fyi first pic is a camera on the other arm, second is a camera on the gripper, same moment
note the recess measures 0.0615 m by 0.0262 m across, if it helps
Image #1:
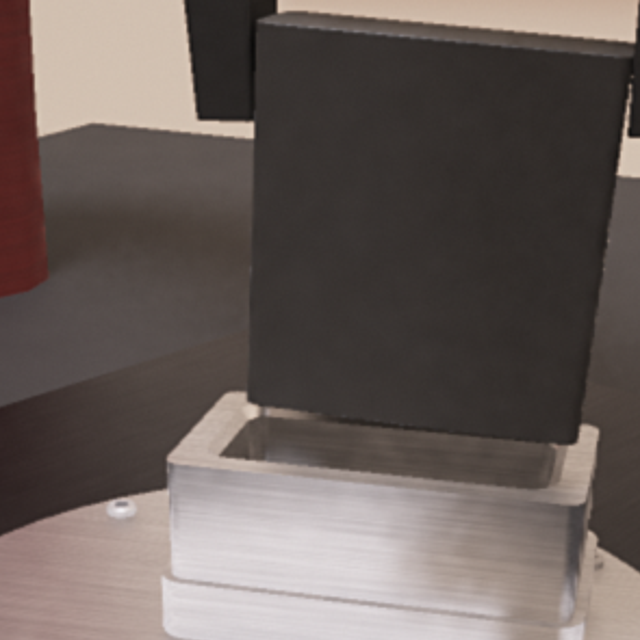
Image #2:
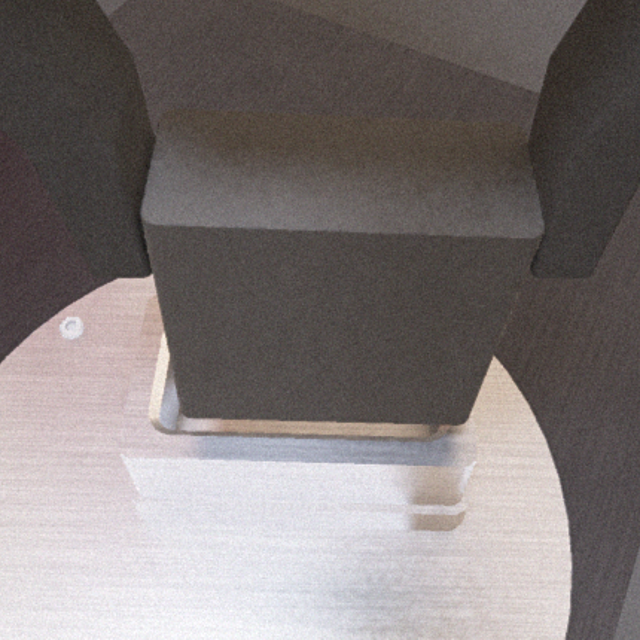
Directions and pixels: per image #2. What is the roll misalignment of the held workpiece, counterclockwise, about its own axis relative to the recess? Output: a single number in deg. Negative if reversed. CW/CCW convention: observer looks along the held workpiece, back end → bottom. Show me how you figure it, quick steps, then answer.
Across its bottom, its midline runs from [185, 365] to [464, 373]
Matched to the recess, that would run from [186, 362] to [464, 376]
So it's rolled about 1° counterclockwise
So: +1
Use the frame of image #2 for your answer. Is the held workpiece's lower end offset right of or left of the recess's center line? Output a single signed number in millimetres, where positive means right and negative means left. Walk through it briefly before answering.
Bottom at [326, 369], recess at [301, 374]
Gap along the axis ≈ 9.7 mm
Pushed straight in, it lands at [326, 390]
Its miss has a component of 24.0 px right
Scale that way ≈ 4.49 px/mm
Offset = 24.0 / 4.49 = 5.3 mm
So: +5.3
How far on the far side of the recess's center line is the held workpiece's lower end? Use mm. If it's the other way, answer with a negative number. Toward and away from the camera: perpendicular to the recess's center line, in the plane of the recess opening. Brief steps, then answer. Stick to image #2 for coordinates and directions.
Image #2: bottom at [326, 369], recess at [301, 374]
Image #1: bottom at [418, 403], recess at [390, 443]
Let g be the gap along the axis, d the offset away from image #2's camera, and s the offset to the right in image #2
s ≈ 5.3 mm
In image #2 it looks 0.7 mm out along the axis: 0.46 g + 0.89 d - 0.03 s = 0.7
In image #1 it looks 7.4 mm out along the axis: 0.93 g + 0.36 d - 0.04 s = 7.4
Solving: g = 9.8 mm, d = -4.1 mm
So: -4.1
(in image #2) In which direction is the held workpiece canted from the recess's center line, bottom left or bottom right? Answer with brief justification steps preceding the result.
Bottom at [326, 369]
50 mm back along its center line: [339, 223]
If it were straight, that would be at [327, 225]
The difference has a component of 12.9 px right
At about 6.03 px/mm, that's 12.9 / 6.03 = 2.1 mm
Its back end leans asin(2.1 / 50) = 2° that way, so its bottom points left
So: left
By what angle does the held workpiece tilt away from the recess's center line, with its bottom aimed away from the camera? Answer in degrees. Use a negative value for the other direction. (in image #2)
0
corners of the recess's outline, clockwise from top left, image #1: [252, 405], [560, 435], [547, 486], [212, 452]
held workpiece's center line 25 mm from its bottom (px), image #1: [430, 267]
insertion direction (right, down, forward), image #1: [-0.03, 0.88, 0.47]
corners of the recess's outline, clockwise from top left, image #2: [173, 319], [435, 327], [442, 433], [155, 425]
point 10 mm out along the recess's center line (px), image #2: [300, 352]
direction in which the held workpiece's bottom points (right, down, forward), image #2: [-0.06, 0.65, 0.76]
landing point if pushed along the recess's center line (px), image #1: [416, 453]
